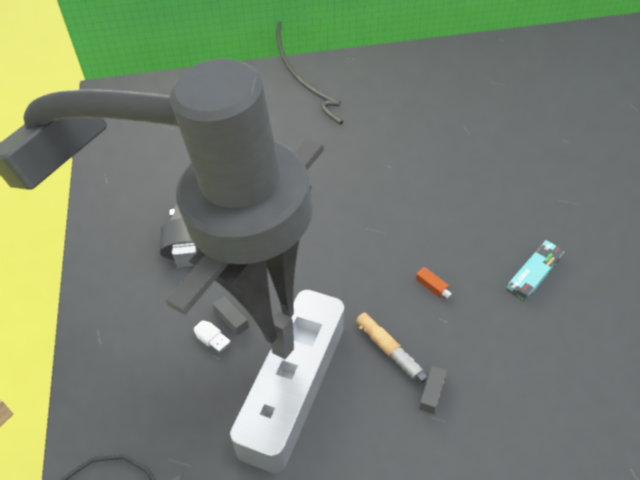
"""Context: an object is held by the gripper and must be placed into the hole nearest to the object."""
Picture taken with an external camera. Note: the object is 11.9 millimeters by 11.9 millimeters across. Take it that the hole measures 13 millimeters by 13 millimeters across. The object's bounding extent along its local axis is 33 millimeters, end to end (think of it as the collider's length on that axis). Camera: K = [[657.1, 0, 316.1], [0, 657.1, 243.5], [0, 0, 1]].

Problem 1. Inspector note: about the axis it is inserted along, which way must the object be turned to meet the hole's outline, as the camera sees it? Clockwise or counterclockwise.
counterclockwise
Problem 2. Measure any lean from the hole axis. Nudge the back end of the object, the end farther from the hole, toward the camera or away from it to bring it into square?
Toward the camera
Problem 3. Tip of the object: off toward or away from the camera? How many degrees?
Toward, 9°
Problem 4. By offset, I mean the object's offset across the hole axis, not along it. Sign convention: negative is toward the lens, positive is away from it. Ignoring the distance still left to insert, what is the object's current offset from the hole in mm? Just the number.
4.1
